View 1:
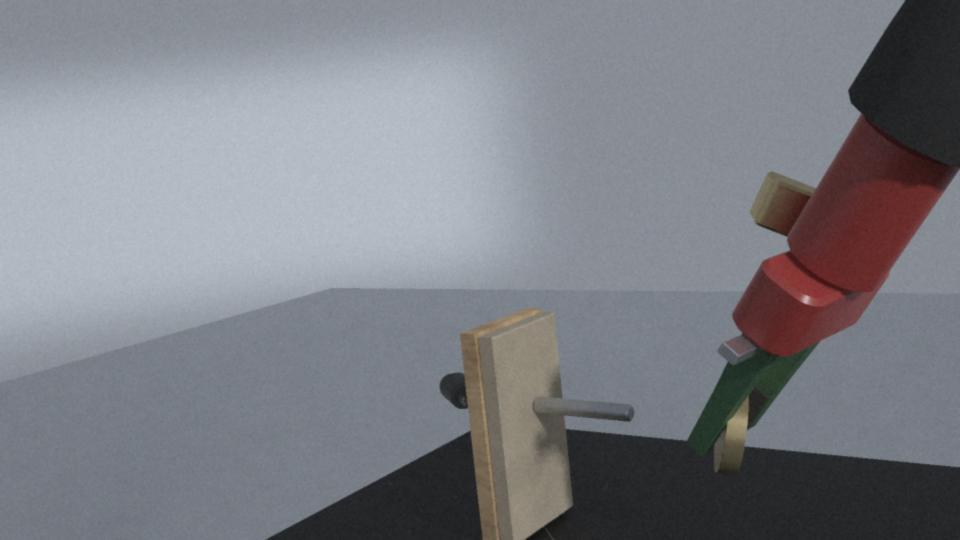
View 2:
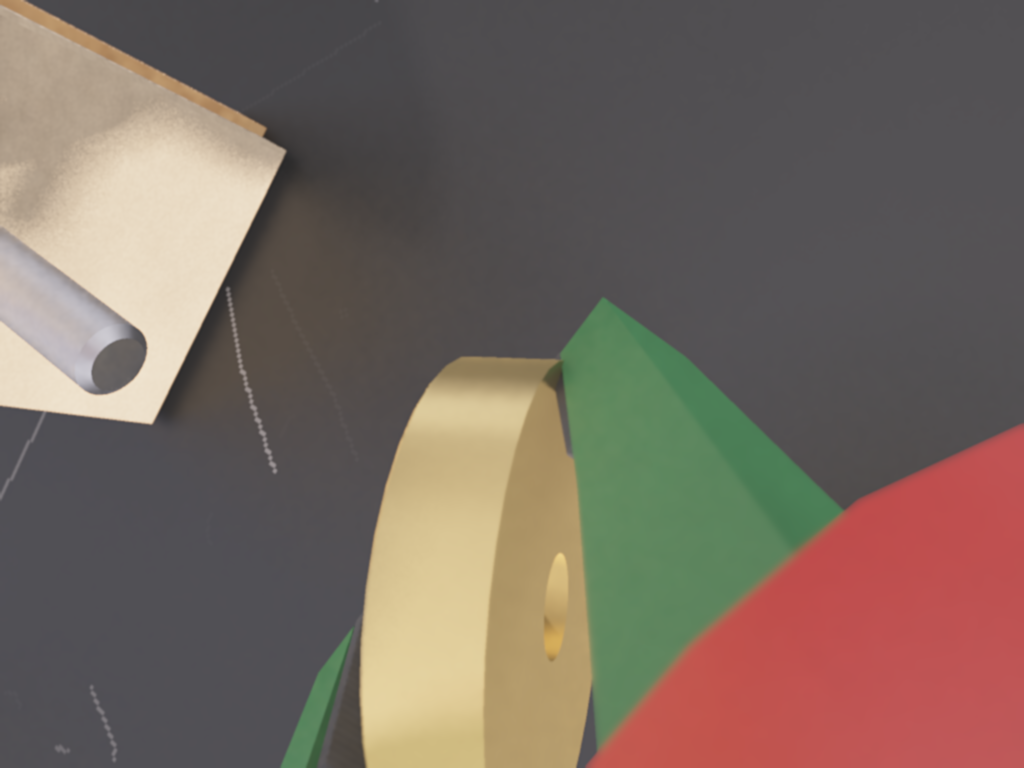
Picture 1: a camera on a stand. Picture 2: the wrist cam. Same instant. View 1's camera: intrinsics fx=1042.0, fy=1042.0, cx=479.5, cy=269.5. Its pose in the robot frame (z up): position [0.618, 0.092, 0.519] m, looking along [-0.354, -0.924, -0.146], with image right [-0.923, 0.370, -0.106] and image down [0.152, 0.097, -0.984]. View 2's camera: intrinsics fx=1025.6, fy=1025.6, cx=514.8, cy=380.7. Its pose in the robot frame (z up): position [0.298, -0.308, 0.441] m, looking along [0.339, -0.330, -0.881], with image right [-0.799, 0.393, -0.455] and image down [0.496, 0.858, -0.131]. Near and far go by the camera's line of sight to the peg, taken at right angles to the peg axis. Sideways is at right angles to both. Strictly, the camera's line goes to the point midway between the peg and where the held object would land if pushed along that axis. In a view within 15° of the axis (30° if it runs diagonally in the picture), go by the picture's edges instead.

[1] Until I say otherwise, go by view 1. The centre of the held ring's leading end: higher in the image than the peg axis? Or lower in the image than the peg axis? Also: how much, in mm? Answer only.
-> 2.8 mm lower
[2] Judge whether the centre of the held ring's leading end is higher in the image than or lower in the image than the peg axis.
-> lower
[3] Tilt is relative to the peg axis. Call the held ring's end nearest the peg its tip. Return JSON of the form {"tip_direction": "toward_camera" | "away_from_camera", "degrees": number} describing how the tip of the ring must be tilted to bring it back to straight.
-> {"tip_direction": "away_from_camera", "degrees": 30}
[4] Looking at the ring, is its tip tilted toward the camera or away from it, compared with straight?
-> toward
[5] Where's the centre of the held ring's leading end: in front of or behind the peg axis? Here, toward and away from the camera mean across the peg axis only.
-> behind
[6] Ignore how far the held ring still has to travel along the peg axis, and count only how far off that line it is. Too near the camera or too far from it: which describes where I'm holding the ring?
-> Too far from it.
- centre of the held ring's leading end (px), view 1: (721, 427)
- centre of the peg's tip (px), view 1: (631, 413)
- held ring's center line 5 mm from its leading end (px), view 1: (731, 429)
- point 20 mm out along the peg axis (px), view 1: (667, 416)
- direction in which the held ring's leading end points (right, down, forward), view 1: [-0.98, -0.13, 0.13]
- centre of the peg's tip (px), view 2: (118, 364)
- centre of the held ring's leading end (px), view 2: (457, 597)
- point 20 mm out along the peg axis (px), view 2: (233, 455)
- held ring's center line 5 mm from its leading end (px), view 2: (510, 602)
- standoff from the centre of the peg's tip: 47.8 mm
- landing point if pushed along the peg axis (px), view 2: (147, 359)
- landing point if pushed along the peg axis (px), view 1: (633, 418)
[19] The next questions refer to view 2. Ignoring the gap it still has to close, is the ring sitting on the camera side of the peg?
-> No
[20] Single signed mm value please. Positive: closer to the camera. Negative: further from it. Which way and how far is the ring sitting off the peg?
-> -2.7
